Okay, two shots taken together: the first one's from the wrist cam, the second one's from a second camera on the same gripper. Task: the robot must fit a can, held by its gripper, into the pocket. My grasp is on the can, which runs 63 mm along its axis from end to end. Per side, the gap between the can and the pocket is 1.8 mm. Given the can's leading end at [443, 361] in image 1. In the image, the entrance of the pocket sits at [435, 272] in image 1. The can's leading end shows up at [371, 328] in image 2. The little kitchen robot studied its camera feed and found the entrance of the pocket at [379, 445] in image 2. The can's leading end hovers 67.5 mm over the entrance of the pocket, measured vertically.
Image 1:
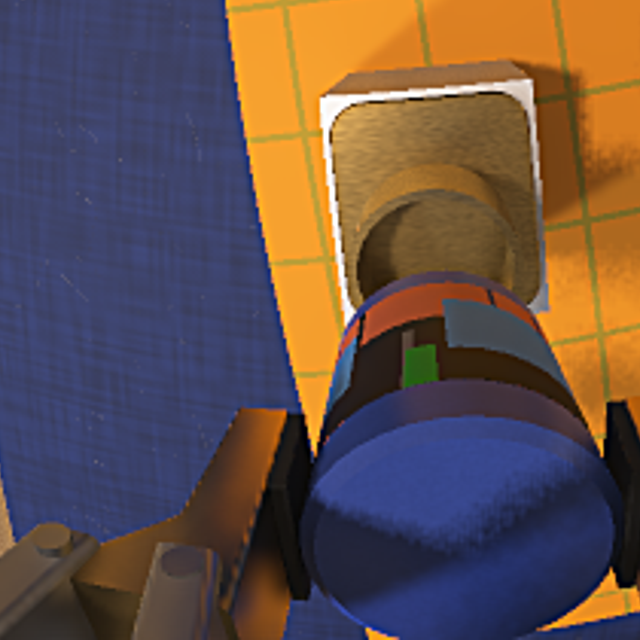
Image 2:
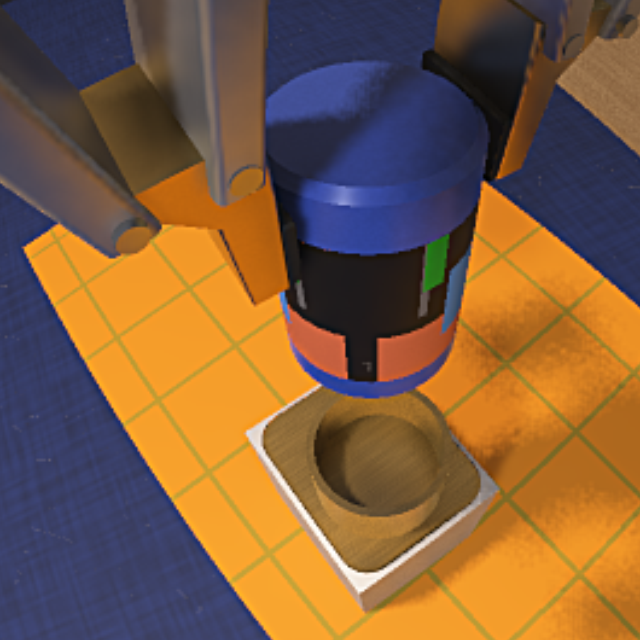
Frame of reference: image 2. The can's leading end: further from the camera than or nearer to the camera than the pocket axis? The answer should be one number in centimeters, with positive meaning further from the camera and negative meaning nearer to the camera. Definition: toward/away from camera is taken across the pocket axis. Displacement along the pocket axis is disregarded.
0.5
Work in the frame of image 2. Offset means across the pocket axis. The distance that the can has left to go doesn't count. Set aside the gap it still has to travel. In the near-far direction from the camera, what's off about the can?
It's too far from the camera.
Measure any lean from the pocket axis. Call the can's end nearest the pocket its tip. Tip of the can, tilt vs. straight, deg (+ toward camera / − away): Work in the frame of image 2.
3°
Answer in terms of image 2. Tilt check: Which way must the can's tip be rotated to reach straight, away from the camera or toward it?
The tip must be rotated 3° away from the camera.
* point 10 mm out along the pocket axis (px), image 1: [435, 285]
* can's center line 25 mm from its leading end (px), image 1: [449, 419]
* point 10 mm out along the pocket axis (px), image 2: [378, 434]
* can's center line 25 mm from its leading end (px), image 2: [370, 262]
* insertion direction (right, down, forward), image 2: [0.05, 0.49, 0.87]
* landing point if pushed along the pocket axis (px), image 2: [374, 431]
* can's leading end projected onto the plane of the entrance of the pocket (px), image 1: [440, 256]
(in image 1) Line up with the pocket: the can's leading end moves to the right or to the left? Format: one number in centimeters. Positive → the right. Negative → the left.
-0.2
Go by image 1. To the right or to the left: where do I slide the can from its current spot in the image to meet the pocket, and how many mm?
To the left, 2 mm
